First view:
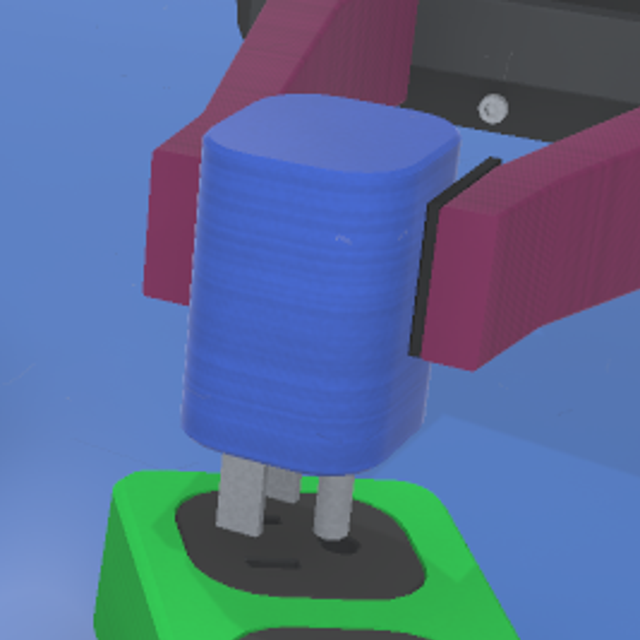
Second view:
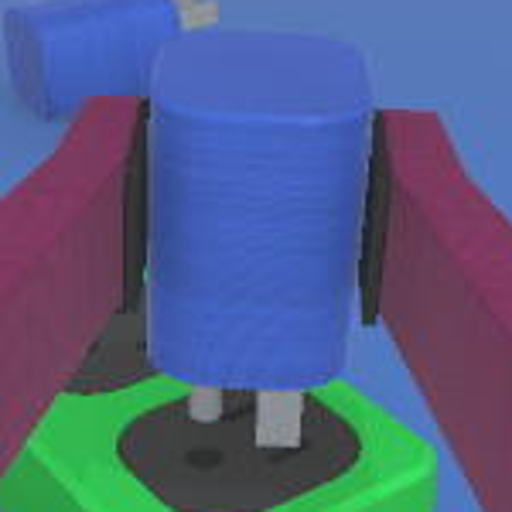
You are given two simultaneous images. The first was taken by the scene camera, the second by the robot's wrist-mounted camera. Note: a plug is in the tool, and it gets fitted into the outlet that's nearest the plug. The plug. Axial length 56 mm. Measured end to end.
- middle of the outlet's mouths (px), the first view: (299,542)
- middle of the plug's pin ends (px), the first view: (291,523)
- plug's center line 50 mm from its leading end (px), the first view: (328,178)
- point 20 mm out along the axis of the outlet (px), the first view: (324,414)
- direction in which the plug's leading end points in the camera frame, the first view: [-0.01, 0.87, 0.49]
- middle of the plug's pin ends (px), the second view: (243,417)
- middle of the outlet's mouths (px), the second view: (237,442)
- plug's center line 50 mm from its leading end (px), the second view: (260,114)
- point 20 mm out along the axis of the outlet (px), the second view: (232,331)
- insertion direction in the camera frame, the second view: [0.06, 0.87, 0.49]
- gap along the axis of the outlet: 3 mm
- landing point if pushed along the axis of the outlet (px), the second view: (244,435)
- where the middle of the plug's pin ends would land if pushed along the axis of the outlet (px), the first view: (287,544)
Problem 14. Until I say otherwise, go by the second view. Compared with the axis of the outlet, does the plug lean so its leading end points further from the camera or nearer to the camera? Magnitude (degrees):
0 degrees
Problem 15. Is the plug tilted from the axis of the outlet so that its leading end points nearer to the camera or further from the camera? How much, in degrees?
0 degrees
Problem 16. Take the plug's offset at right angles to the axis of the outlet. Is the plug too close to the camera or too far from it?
Too far
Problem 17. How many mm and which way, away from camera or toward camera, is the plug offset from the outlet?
2 mm away from the camera.
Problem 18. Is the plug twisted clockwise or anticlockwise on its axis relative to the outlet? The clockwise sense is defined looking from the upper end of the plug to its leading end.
clockwise
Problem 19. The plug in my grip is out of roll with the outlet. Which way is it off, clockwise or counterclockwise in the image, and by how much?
Clockwise, by 37°.
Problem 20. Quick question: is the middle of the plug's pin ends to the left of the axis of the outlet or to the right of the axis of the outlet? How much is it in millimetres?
right, 1 mm
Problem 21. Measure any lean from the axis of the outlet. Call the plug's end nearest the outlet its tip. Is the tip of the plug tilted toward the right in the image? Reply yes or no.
no
